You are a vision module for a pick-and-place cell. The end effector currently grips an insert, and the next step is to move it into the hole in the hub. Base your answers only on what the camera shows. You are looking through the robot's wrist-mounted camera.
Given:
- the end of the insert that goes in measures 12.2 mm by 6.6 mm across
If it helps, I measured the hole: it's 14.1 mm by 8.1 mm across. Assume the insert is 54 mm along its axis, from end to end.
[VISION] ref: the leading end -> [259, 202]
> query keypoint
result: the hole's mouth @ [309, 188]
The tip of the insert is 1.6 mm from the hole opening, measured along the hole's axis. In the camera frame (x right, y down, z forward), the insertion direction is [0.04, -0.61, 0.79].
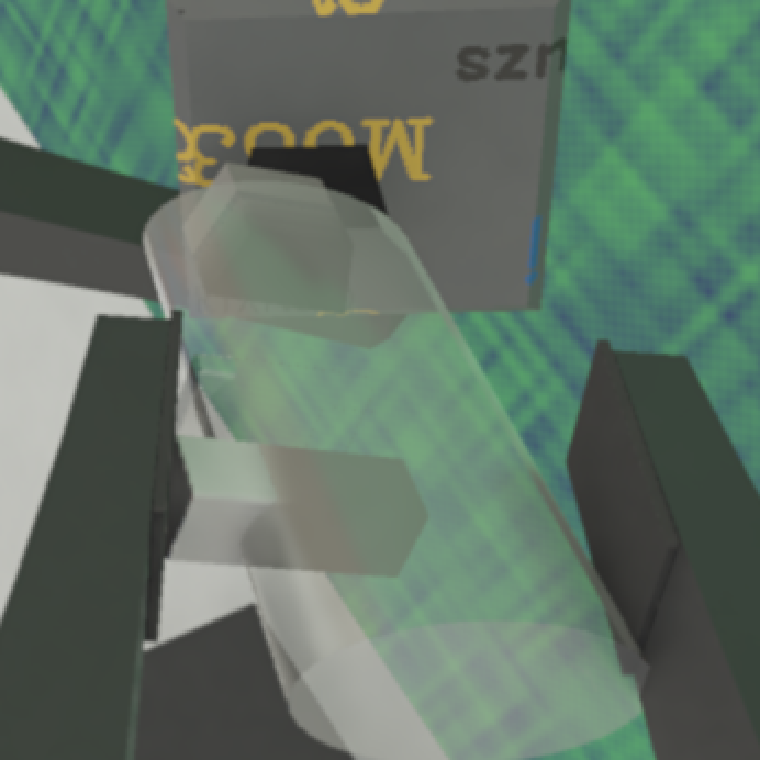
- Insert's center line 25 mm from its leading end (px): [339, 383]
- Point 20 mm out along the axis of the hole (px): [313, 318]
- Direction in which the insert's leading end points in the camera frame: [-0.20, -0.63, 0.75]
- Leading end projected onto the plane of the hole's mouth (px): [260, 193]
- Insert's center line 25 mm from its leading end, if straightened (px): [255, 374]

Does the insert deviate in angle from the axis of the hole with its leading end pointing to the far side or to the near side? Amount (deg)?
Near side, 3.1°

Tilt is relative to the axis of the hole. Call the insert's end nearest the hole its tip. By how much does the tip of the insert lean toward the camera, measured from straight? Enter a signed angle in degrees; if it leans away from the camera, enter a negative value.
3.1°

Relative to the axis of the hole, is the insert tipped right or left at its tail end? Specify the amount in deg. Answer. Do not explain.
Right, 14.0°

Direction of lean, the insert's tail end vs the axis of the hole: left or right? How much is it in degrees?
Right, 14.0°

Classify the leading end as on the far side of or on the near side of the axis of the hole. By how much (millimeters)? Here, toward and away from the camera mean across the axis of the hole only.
Far side, 0.4 mm

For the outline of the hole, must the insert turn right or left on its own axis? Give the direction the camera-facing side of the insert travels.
Left

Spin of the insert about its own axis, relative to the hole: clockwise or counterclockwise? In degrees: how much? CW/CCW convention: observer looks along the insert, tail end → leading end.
Clockwise, 20.5°
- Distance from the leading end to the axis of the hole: 4.3 mm
